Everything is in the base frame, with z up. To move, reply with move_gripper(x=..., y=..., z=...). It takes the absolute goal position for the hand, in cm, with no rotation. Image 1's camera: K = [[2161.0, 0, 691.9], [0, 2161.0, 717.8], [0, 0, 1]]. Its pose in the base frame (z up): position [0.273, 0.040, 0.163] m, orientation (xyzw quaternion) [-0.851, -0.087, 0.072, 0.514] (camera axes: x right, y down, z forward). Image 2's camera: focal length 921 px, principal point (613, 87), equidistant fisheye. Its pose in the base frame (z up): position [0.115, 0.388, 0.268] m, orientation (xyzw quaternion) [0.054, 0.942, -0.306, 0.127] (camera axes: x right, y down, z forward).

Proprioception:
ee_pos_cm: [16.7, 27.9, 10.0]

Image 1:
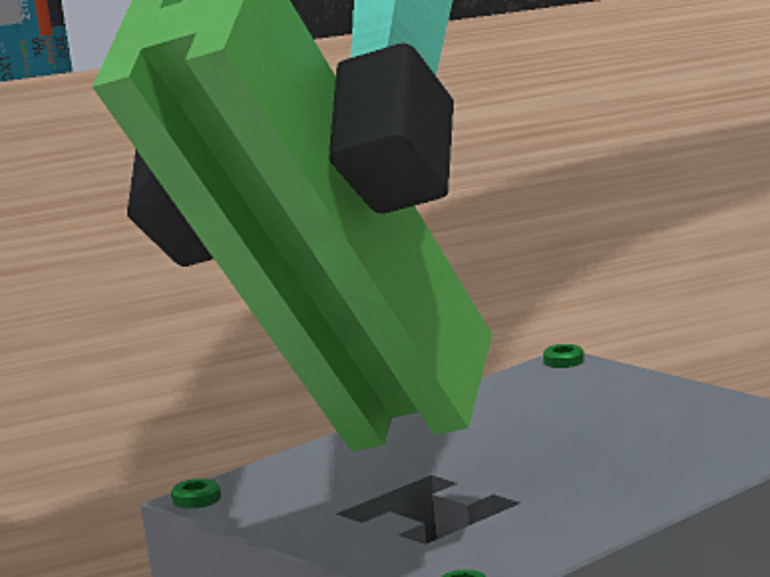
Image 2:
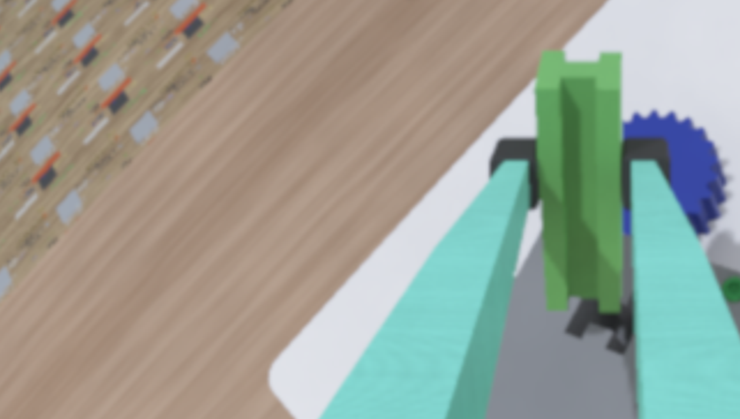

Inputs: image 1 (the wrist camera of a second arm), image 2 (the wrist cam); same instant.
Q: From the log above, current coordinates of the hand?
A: [16.7, 27.9, 10.0]
